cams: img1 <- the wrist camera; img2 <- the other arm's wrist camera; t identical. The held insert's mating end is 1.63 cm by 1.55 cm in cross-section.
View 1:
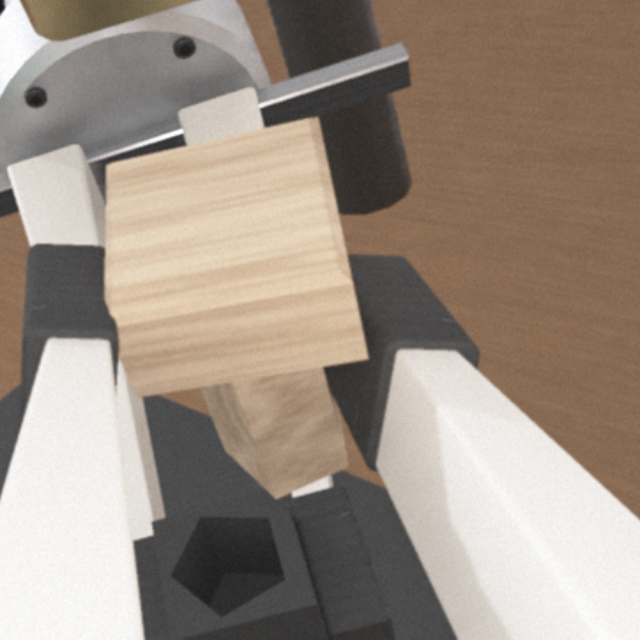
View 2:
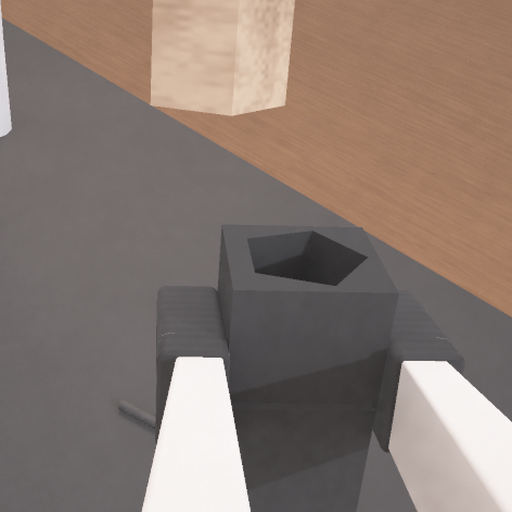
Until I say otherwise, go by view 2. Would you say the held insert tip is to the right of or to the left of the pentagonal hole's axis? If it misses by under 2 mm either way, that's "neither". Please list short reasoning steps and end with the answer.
Tip at (213, 101), pentagonal hole at (303, 256)
Gap along the axis ≈ 21.1 mm
Pushed straight in, it lands at (204, 258)
Its miss has a component of 97.9 px to the left
Scale that way ≈ 7.46 px/mm
Offset = 97.9 / 7.46 = 13.1 mm
Final answer: Left

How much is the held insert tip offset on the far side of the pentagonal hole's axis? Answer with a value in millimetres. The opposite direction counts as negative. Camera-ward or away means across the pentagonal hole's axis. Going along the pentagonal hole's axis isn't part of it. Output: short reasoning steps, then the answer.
View 2: tip at (213, 101), pentagonal hole at (303, 256)
View 1: tip at (289, 441), pentagonal hole at (228, 560)
Let g be the gap along the axis, d the offset away from view 2's camera, and s the offset to the right in view 2
s ≈ -13.1 mm
In view 2 it looks 17.3 mm out along the axis: 0.9 g + 0.43 d + 0.03 s = 17.3
In view 1 it looks 10.8 mm out along the axis: 0.55 g - 0.8 d + 0.25 s = 10.8
Solving: g = 21.1 mm, d = -3.1 mm
Final answer: -3.1

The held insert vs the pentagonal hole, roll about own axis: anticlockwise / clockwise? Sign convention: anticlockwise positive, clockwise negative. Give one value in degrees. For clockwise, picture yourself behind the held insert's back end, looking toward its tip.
-8

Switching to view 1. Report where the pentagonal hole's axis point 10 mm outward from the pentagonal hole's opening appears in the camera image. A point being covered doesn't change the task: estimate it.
(212, 522)

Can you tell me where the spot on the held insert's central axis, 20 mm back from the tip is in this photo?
(260, 351)

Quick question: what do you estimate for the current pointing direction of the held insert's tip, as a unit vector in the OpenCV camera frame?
[0.31, 0.66, 0.68]

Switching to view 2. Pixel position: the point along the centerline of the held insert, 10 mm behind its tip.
(218, 13)

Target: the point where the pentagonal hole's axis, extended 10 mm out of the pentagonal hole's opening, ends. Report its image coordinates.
(312, 186)

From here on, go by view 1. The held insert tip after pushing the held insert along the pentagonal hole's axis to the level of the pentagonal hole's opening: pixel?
(317, 529)

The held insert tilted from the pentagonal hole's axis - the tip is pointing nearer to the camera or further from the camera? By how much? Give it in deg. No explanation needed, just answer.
Further, 5°

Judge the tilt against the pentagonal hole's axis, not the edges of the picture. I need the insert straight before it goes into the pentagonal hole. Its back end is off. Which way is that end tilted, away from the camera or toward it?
Toward the camera.
